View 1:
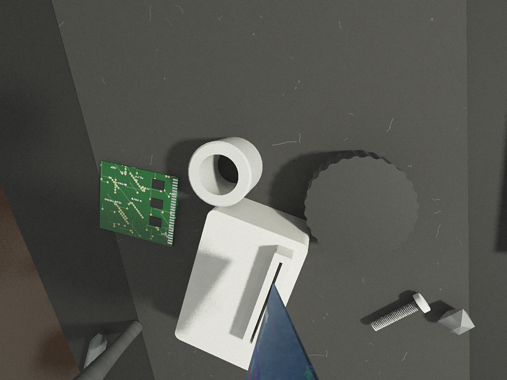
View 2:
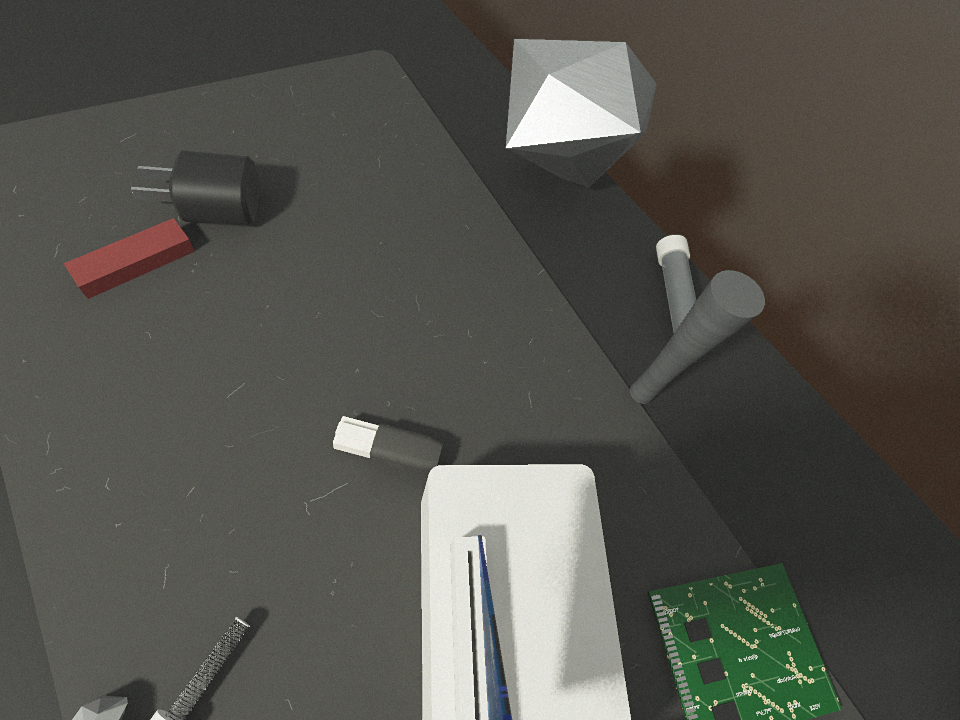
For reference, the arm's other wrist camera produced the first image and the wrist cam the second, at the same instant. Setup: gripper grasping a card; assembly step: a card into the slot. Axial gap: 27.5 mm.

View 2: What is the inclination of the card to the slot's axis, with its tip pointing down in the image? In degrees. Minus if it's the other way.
-23
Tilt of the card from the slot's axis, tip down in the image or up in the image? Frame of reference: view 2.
Up
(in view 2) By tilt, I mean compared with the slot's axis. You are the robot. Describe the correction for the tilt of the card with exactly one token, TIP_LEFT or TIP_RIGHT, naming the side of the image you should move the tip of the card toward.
TIP_LEFT
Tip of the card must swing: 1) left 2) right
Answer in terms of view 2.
1
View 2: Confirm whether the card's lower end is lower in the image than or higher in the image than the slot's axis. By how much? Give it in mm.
Lower, 0.3 mm
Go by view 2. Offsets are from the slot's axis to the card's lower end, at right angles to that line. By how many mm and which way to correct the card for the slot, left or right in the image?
1.5 mm right
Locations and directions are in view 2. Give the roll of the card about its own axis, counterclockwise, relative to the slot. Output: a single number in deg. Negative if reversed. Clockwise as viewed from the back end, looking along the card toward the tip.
2
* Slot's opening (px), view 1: (265, 305)
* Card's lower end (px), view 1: (256, 342)
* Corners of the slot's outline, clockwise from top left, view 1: (279, 263), (282, 264), (252, 342), (249, 341)
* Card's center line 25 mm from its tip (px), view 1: (259, 370)
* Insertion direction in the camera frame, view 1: [0.22, -0.24, 0.94]
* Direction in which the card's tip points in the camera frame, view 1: [-0.03, 0.08, 1.00]
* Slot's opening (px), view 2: (474, 651)
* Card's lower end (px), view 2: (486, 649)
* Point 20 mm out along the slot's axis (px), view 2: (486, 649)
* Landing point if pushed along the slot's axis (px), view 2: (469, 652)
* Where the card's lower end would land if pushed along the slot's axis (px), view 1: (267, 305)
